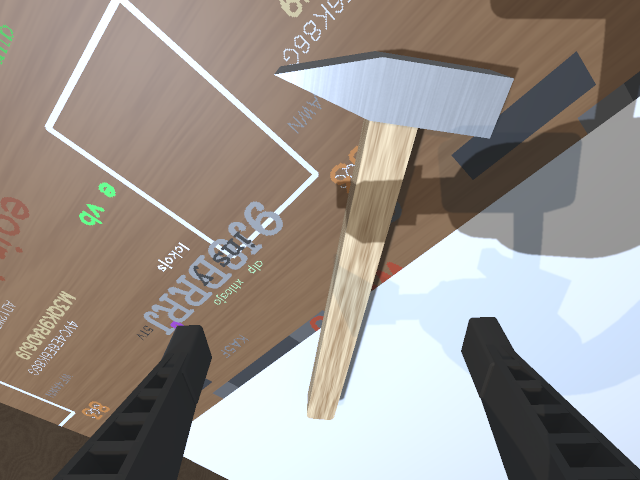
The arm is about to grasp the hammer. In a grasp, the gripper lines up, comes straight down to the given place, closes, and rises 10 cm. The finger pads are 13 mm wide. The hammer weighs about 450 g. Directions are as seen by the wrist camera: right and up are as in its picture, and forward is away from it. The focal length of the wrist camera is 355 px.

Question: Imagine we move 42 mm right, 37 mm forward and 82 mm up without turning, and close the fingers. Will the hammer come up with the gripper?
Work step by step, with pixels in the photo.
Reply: Open fingertips: (336, 120) and (530, 112)
Their height above the table: 33 mm
Way in: clear.
Between the pads: nothing. They close 8 mm short of it.
Answer: No

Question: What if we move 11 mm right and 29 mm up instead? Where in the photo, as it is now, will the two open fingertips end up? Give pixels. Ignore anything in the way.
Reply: (243, 248) and (500, 239)

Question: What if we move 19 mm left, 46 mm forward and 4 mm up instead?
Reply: (198, 303) and (378, 298)

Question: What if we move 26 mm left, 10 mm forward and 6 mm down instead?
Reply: (143, 350) and (375, 344)
